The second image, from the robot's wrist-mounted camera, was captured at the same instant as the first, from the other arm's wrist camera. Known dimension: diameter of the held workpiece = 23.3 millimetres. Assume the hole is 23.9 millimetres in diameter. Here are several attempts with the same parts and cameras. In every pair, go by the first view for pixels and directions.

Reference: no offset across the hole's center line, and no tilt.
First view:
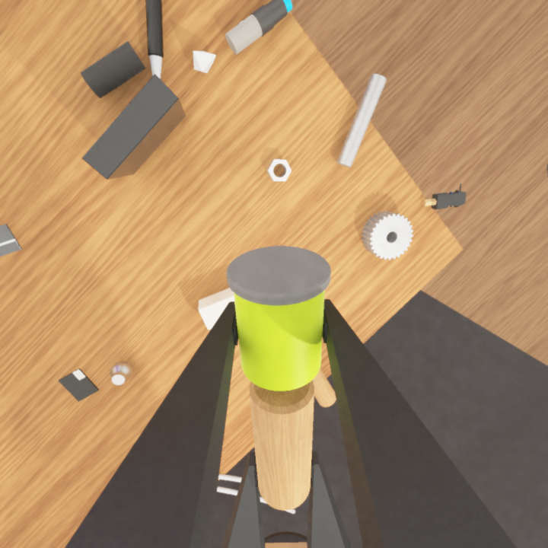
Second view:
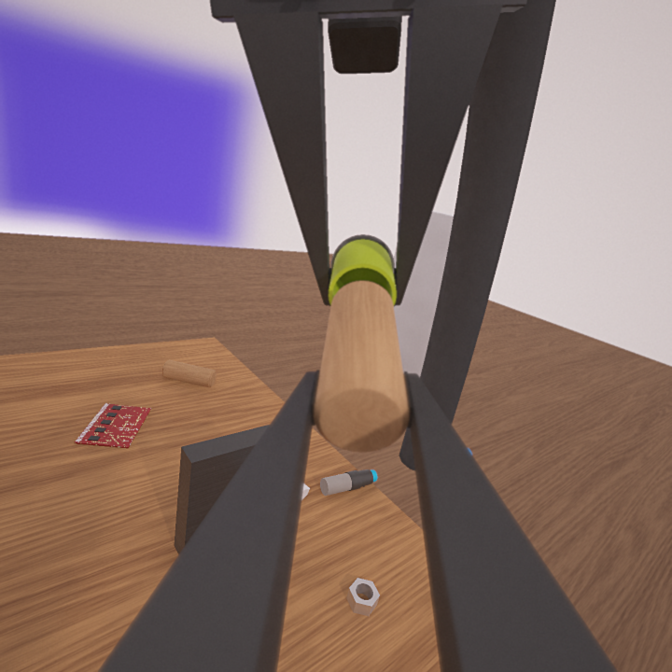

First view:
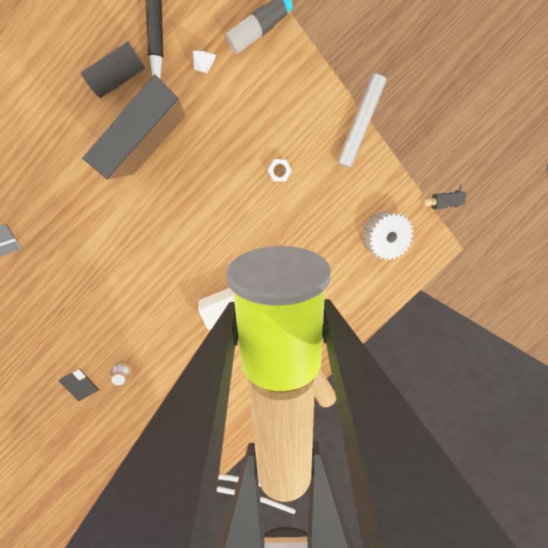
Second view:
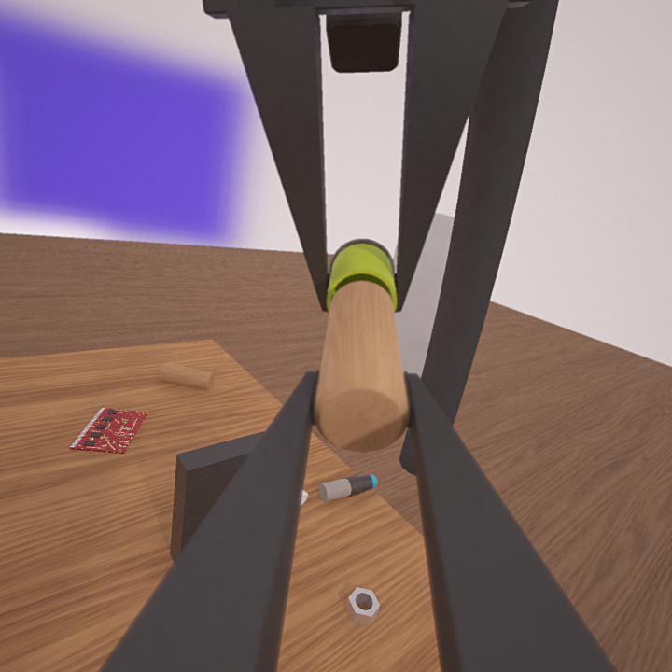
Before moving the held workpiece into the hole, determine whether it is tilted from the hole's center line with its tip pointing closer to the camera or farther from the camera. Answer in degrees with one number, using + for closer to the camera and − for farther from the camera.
0

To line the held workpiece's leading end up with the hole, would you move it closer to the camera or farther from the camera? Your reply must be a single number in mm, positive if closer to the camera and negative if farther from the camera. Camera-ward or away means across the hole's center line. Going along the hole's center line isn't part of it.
0
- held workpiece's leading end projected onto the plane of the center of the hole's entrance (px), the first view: x=281, y=359

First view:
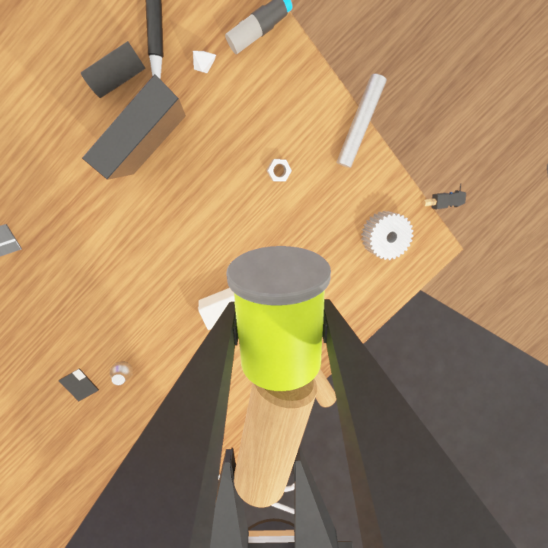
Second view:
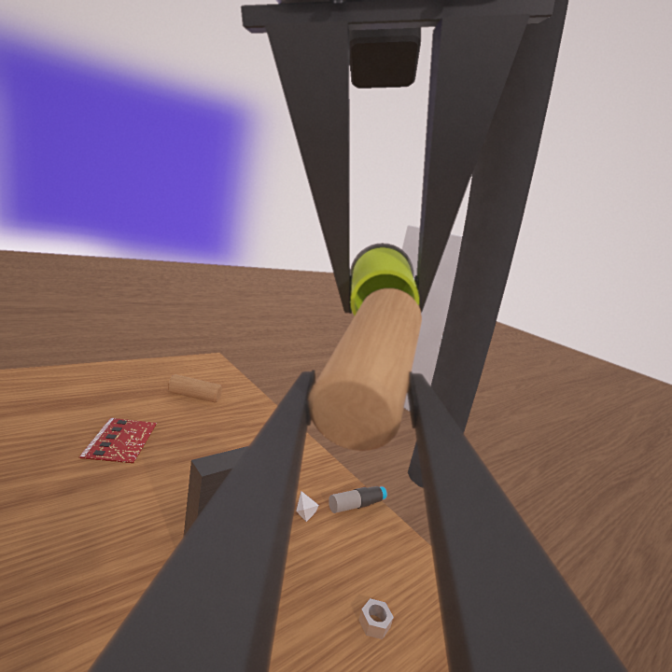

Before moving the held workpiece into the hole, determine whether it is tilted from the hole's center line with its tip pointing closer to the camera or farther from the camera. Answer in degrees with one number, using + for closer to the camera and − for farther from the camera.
-1

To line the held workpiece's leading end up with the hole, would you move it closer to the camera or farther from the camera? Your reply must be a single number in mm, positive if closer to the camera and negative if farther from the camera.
1
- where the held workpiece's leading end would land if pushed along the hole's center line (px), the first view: x=286, y=356

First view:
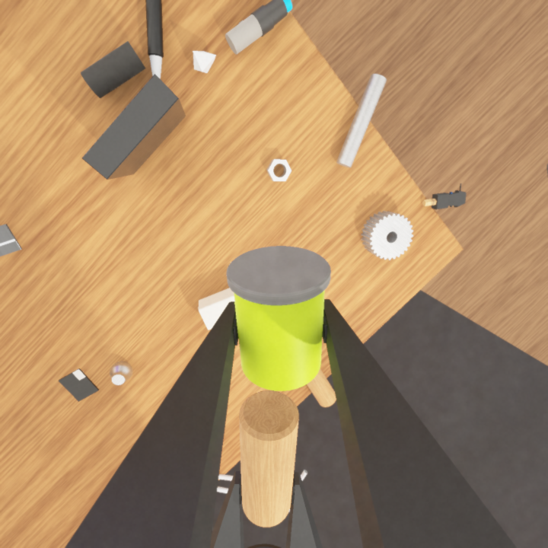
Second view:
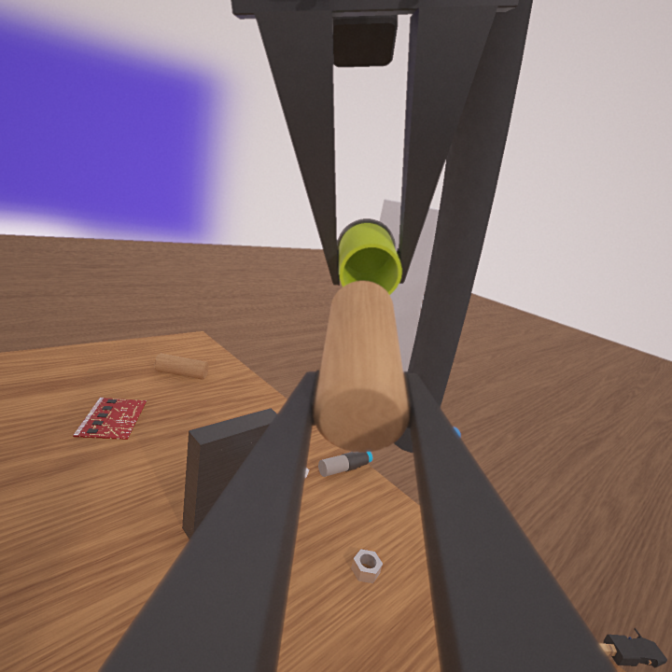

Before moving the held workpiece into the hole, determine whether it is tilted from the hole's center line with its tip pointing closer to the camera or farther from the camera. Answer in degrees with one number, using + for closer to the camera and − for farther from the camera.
-1

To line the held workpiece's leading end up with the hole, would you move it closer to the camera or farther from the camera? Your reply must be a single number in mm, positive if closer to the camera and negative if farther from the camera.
2
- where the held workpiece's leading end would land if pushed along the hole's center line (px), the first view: x=265, y=355

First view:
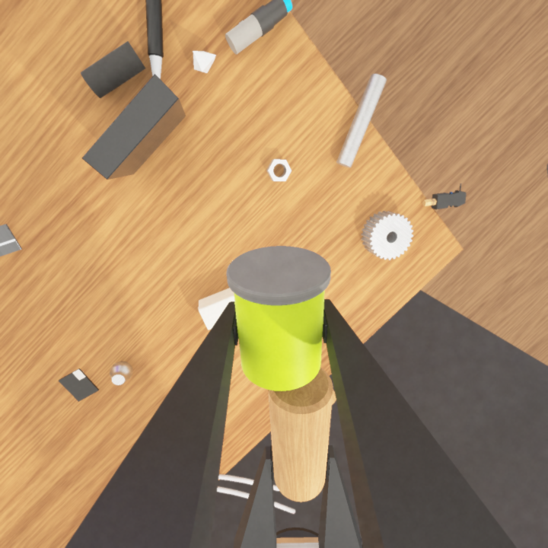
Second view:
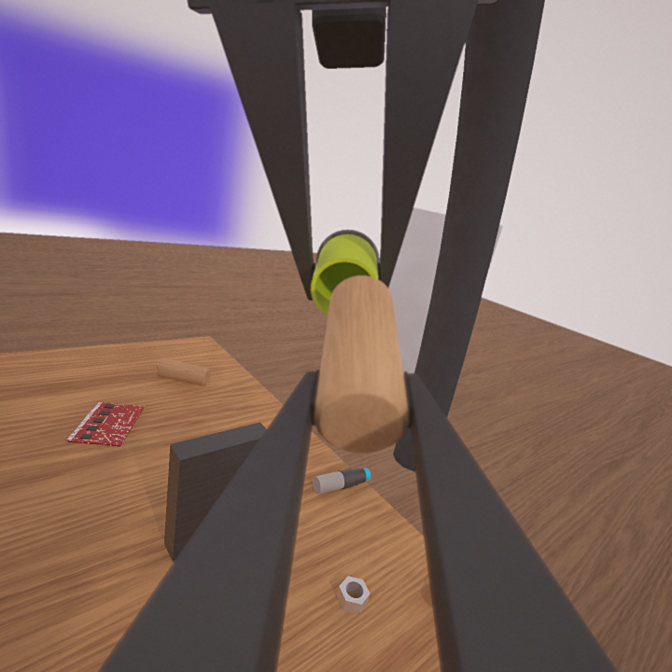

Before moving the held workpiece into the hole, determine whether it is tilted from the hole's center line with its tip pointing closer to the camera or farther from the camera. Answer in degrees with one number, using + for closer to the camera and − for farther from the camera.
3

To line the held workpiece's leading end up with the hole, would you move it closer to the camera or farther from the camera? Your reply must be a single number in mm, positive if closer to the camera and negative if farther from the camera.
0
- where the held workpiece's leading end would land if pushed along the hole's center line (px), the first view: x=300, y=359

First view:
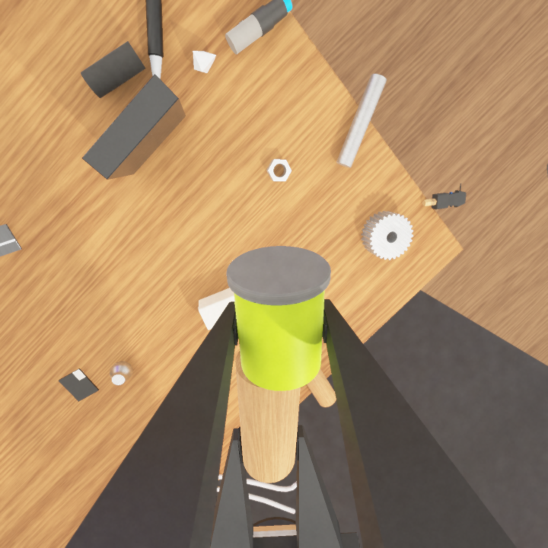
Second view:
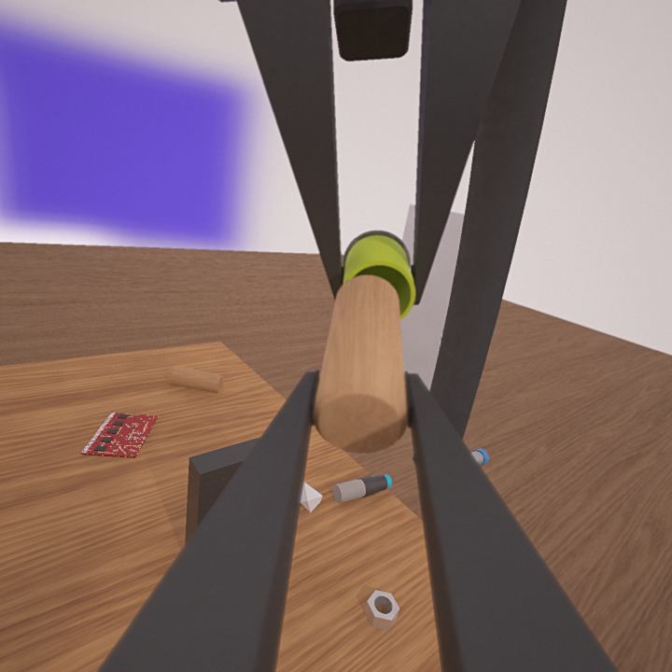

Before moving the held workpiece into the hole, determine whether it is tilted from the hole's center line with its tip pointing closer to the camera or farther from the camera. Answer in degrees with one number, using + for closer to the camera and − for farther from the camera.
3

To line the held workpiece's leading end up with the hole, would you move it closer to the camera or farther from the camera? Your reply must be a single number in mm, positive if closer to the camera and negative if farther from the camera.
2
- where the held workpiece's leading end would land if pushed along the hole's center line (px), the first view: x=268, y=355
